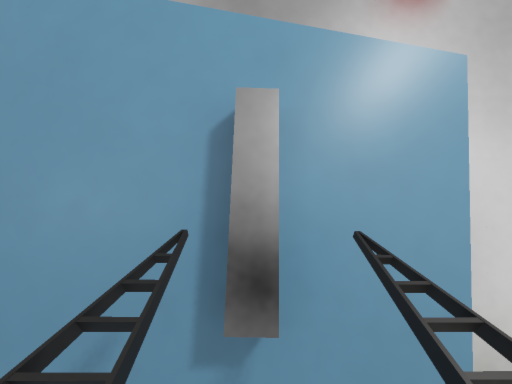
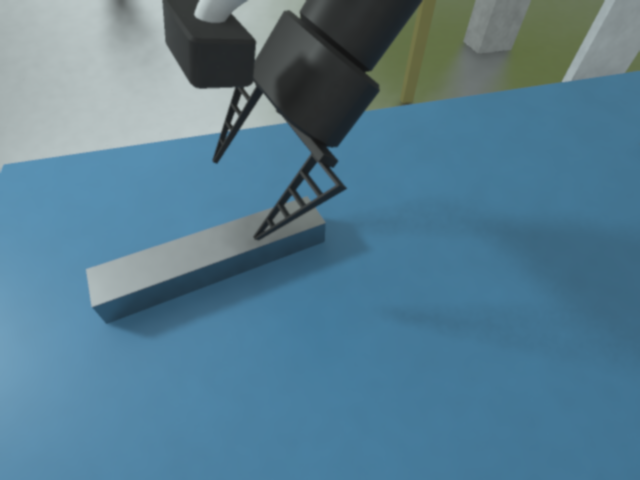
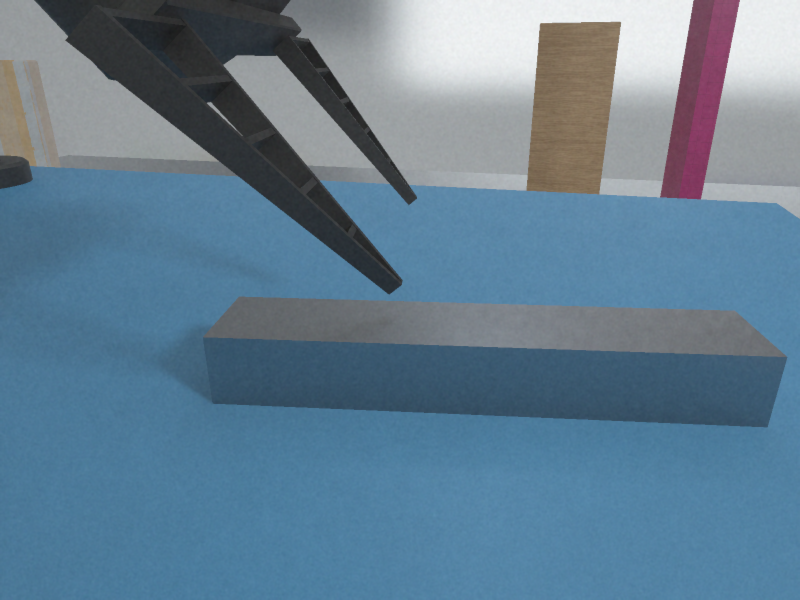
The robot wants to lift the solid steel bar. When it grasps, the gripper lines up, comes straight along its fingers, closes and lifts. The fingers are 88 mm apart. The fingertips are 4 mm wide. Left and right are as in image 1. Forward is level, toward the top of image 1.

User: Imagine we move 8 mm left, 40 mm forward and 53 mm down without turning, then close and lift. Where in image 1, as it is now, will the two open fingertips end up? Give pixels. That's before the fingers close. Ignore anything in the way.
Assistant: (202, 182) and (306, 183)

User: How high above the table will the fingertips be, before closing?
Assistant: 5 mm

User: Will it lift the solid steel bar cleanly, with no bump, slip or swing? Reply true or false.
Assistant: true

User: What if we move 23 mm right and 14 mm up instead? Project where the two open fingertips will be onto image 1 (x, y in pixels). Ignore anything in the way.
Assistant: (228, 232) and (418, 234)

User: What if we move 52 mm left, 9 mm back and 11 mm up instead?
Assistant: (64, 252) and (257, 253)
